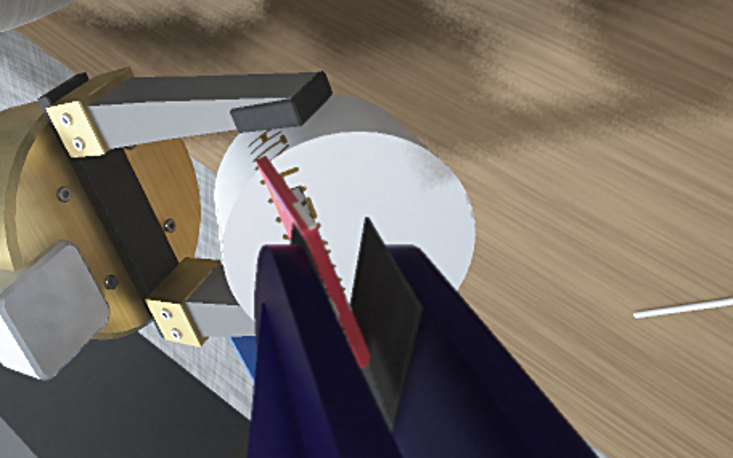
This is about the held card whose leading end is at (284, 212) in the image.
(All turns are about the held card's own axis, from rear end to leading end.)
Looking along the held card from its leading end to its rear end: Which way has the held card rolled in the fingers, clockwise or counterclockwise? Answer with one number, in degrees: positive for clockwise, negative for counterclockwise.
24.6
